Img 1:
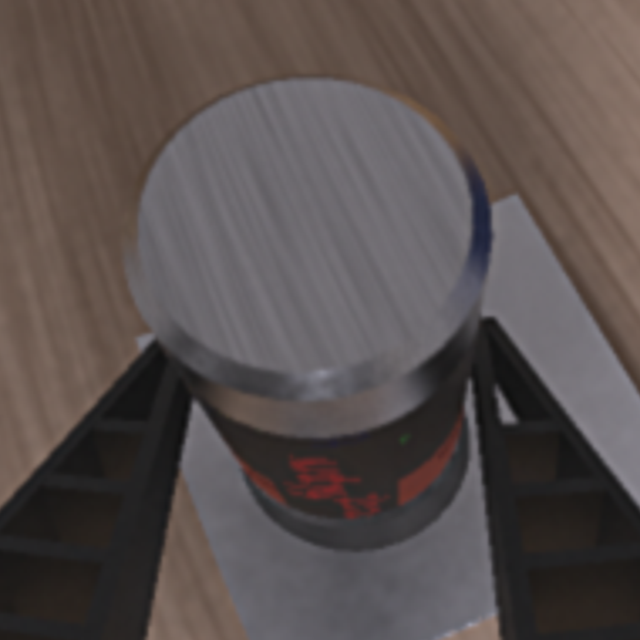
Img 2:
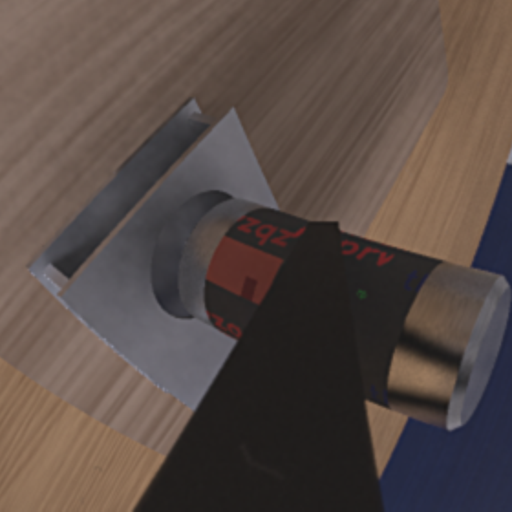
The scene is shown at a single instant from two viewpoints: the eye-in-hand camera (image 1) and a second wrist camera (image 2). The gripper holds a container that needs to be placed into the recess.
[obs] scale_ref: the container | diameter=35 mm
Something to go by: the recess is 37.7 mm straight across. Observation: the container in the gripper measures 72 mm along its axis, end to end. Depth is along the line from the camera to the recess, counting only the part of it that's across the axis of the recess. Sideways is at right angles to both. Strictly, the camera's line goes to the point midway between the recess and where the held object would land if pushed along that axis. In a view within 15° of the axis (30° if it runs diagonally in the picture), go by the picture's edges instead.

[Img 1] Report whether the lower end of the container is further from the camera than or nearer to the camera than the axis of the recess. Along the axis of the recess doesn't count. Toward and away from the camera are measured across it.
further

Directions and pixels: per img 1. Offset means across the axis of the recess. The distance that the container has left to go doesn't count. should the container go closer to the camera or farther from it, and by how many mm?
closer to the camera, 1 mm

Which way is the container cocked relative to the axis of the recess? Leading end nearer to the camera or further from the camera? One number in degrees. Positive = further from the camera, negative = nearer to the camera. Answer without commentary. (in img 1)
0.0

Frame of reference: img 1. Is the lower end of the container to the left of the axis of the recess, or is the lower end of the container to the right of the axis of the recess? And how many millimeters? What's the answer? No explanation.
0 mm

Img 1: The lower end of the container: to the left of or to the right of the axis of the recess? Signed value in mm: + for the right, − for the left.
0

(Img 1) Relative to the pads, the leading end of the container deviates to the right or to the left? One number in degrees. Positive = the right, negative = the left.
0.0
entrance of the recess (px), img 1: (353, 440)
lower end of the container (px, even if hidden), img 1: (346, 424)
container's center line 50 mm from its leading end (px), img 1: (321, 306)
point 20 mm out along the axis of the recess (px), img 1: (346, 407)
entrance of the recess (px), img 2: (203, 256)
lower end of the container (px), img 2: (221, 258)
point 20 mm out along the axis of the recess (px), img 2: (260, 282)
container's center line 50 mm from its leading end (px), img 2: (391, 326)
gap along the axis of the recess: 6 mm
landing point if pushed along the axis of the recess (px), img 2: (206, 251)
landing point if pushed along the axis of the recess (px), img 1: (348, 433)

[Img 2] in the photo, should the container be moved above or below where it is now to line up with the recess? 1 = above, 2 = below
2

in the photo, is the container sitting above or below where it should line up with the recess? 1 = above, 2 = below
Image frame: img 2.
1
